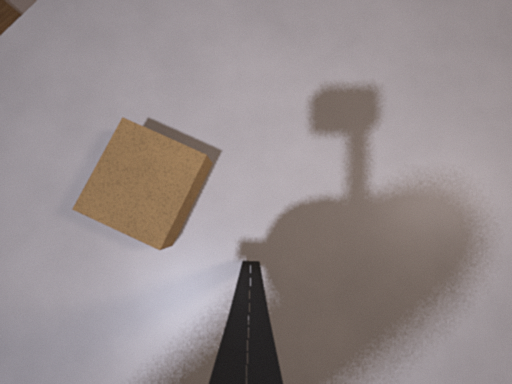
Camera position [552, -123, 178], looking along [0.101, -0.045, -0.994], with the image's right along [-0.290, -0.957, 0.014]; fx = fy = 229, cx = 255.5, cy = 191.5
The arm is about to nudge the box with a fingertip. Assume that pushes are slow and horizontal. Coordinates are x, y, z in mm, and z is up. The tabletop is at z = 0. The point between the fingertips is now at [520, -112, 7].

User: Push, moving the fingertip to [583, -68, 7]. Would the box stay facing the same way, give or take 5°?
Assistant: Yes.

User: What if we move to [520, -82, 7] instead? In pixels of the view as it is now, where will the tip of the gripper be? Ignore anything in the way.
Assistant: [210, 276]

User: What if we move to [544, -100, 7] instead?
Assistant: [226, 236]

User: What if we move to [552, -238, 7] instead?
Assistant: [394, 173]

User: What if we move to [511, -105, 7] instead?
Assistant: [244, 279]
